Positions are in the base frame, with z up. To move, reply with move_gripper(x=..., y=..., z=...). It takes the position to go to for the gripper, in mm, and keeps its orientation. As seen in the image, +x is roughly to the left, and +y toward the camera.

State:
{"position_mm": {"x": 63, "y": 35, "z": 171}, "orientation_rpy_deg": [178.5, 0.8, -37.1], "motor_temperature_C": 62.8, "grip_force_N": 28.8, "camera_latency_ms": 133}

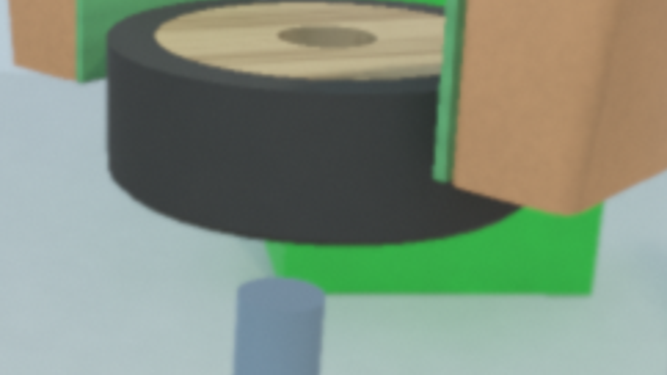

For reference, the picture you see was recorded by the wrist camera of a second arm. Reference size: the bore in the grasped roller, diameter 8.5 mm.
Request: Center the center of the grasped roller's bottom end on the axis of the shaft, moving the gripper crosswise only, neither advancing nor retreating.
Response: move_gripper(x=66, y=33, z=171)
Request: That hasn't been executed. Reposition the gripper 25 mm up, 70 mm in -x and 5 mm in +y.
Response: move_gripper(x=-7, y=40, z=196)
